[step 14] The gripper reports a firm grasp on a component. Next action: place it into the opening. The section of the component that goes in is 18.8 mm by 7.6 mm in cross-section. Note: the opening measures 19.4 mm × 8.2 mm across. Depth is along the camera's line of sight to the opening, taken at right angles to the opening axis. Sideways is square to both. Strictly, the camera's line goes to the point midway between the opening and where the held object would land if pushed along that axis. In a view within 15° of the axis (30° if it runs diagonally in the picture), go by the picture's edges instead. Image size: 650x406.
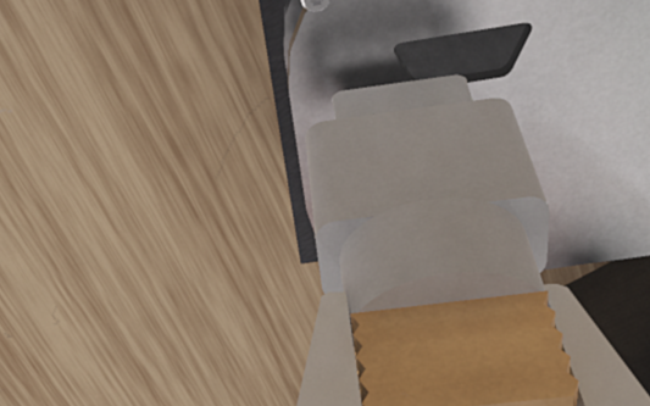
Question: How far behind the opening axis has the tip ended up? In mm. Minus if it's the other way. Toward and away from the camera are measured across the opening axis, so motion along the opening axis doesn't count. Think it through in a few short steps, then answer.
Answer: Tip at (399, 104), opening at (463, 58)
Gap along the axis ≈ 3.5 mm
Pushed straight in, it lands at (395, 92)
Its miss has a component of 8.5 px away from the viewer
Scale that way ≈ 5.95 px/mm
Offset = 8.5 / 5.95 = 1.4 mm
Final answer: +1.4

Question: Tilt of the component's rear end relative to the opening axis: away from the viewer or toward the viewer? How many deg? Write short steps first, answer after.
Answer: If it were straight, the component would be seen about 32° from end-on
It's seen about 34° from end-on
Its rear end leans 34 - 32 = 2° away from the viewer, so its tip points toward the viewer
Final answer: Away, 2°

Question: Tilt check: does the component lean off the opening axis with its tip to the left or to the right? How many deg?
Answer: Right, 2°

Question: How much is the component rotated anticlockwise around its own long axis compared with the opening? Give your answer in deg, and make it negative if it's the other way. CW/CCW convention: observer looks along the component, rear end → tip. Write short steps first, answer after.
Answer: Across its tip, its midline runs from (338, 113) to (460, 96)
Matched to the opening, that would run from (338, 113) to (460, 95)
So it's rolled about 0°
Final answer: 0

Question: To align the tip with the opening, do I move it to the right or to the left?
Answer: Right

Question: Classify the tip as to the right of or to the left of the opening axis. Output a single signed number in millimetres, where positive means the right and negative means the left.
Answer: -10.5

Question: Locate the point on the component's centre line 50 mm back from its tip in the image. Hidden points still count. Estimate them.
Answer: (455, 354)

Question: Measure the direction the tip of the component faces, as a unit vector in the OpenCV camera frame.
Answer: [0.01, -0.67, 0.74]

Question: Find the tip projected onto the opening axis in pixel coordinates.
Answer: (467, 70)
